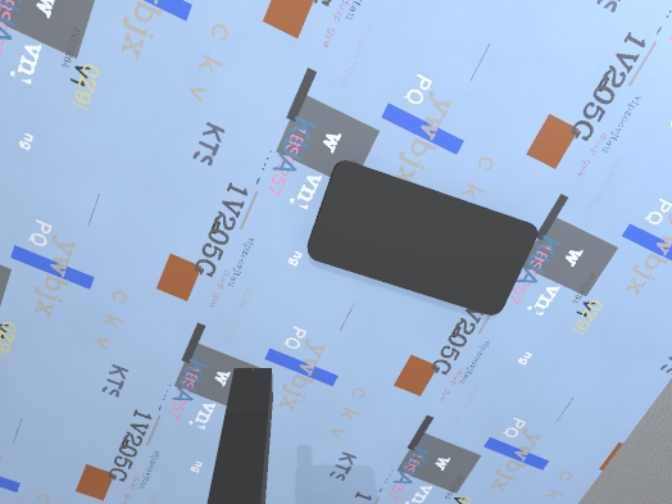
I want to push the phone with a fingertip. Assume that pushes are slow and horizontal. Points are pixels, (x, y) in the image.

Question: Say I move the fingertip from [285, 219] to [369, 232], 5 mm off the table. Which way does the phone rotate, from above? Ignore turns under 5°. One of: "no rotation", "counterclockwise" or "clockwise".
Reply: no rotation
